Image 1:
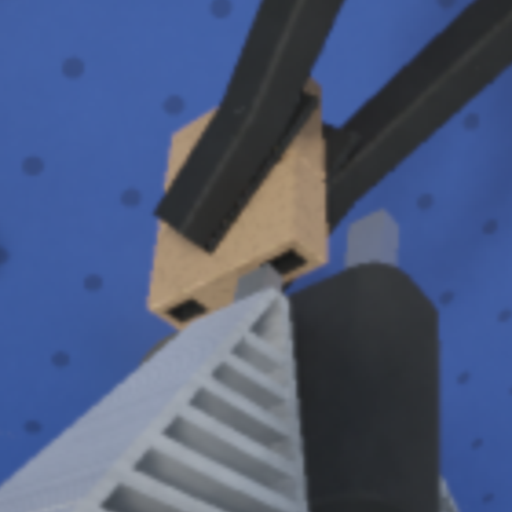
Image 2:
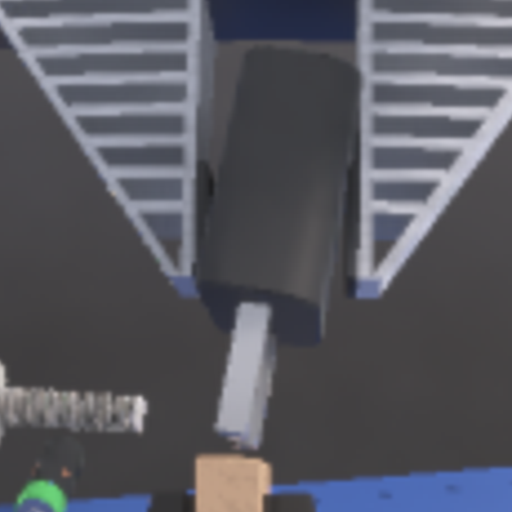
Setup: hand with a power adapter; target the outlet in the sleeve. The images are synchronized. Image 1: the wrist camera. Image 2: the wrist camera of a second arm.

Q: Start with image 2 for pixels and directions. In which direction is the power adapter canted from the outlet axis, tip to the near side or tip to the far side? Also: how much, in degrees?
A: near side, 1°
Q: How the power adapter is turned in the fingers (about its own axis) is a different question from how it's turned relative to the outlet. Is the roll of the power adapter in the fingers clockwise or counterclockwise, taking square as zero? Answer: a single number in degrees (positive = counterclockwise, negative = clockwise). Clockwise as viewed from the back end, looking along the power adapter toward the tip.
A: 0
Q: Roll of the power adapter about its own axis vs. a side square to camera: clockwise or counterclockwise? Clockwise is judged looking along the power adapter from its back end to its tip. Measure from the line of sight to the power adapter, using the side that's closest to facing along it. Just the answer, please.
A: clockwise
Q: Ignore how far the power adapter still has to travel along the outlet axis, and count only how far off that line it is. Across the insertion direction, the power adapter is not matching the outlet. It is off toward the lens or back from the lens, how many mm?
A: Toward the lens, 18.6 mm.
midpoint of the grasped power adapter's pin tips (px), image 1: (315, 250)
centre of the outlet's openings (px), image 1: (233, 288)
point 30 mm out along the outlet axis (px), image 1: (225, 445)
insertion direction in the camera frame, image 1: [-0.01, -0.73, 0.68]
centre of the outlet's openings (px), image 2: (236, 460)
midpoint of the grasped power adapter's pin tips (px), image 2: (238, 442)
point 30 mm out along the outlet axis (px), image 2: (243, 276)
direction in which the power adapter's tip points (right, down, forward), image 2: [-0.18, 0.98, -0.07]
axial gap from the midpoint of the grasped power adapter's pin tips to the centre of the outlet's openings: 2.0 mm
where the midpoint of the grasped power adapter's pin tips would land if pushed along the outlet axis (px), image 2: (237, 456)
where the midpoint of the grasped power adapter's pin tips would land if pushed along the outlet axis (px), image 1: (315, 240)
